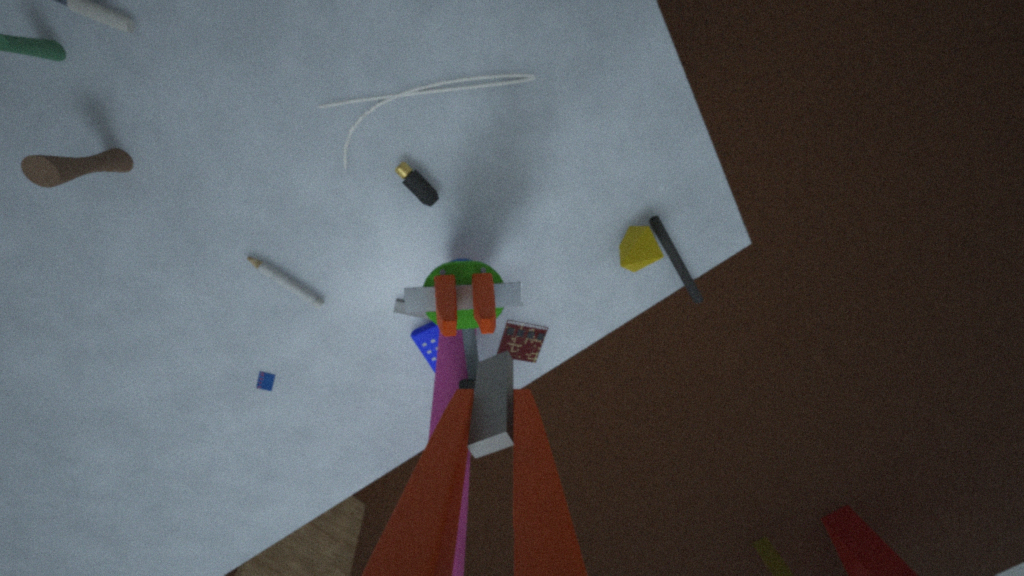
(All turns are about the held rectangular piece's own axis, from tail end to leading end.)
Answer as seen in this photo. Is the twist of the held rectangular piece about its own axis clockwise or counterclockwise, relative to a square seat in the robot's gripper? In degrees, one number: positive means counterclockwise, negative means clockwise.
+25

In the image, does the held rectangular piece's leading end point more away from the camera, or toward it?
away

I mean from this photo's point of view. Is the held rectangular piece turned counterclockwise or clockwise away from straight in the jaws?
counterclockwise

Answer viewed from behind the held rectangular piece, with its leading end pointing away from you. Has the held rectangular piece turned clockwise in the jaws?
no
